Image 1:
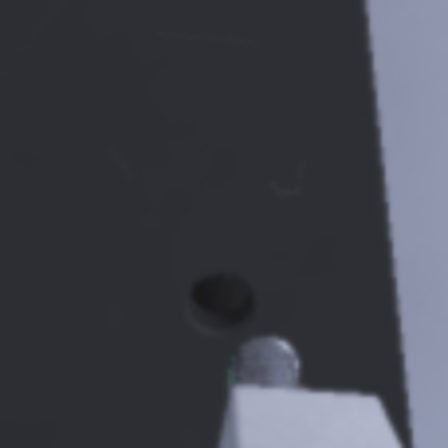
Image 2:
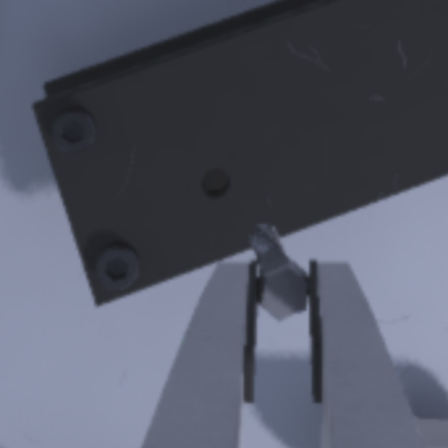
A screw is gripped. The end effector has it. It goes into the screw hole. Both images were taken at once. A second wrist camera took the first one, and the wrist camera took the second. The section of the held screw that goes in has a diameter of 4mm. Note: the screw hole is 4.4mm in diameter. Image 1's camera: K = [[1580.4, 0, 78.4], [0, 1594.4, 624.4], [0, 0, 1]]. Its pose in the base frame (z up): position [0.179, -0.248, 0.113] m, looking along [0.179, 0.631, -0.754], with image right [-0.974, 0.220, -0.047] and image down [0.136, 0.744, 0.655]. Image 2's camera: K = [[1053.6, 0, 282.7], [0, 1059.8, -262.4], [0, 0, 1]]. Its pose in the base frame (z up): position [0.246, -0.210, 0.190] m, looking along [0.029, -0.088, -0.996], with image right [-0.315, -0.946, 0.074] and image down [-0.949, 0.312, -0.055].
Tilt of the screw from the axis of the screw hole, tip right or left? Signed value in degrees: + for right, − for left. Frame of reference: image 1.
2
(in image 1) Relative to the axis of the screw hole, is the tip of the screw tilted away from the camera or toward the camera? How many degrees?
Unclear from this view: somewhere between 16° toward and 12° away. A closer look or another angle would help.
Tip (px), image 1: x=264, y=367
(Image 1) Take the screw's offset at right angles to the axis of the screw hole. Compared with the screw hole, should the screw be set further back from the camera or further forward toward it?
Further back
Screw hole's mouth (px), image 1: x=220, y=305
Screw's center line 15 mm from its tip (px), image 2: x=278, y=277
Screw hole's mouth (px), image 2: x=215, y=182
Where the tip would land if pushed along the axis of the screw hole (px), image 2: x=257, y=188
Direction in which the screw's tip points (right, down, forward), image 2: [-0.15, 0.11, 0.98]
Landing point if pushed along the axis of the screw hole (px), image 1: x=252, y=216
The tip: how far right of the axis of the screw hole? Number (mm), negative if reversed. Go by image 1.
2.6
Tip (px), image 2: x=263, y=236
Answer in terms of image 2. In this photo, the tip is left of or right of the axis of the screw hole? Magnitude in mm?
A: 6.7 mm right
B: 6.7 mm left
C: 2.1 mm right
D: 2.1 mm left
A
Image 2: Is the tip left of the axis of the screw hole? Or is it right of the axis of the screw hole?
Right
